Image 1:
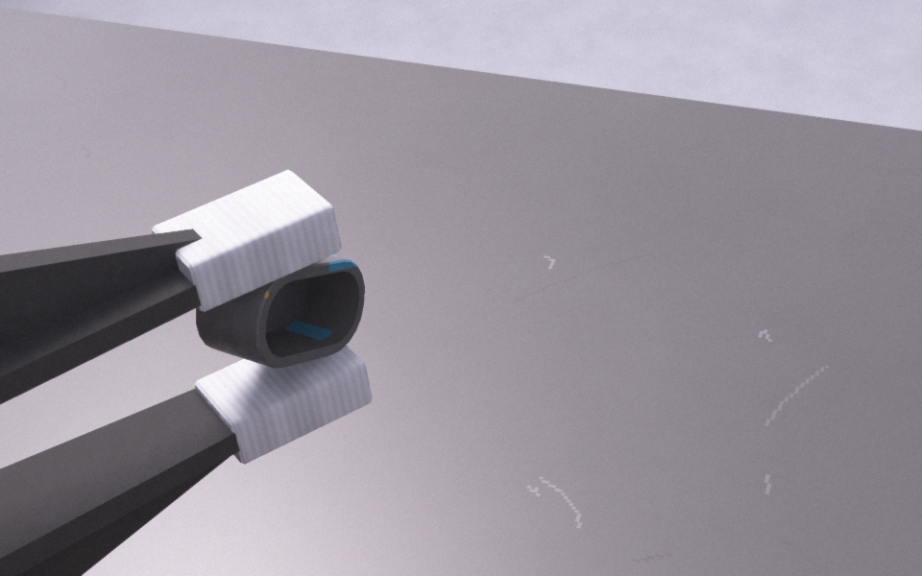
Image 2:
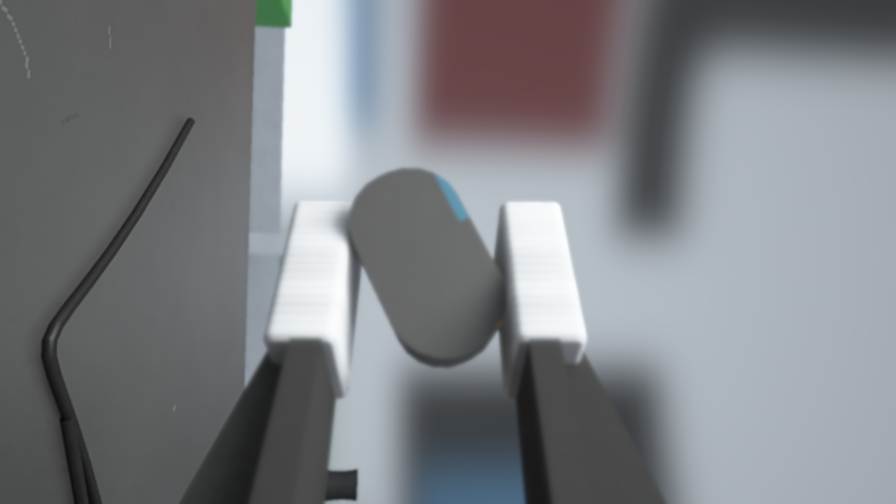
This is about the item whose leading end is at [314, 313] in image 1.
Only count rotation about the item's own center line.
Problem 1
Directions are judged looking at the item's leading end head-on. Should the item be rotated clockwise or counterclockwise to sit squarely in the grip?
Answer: Counterclockwise
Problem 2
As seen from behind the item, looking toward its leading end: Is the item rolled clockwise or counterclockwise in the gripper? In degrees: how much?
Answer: Counterclockwise, 26 deg
